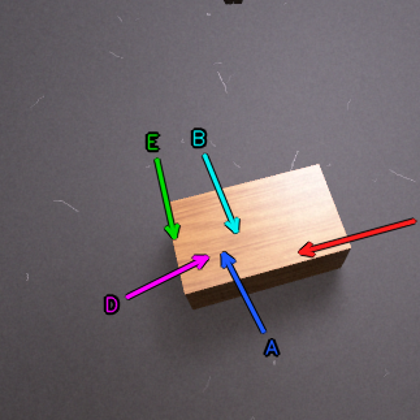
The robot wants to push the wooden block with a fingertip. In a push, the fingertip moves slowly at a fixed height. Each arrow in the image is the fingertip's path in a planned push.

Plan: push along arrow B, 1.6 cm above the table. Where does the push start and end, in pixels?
From [204, 155] to [235, 231]

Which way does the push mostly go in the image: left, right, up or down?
down

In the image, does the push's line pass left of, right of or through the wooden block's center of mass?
Left of it

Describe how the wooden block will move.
It slides, and turns counterclockwise by about 5° (seen from above).
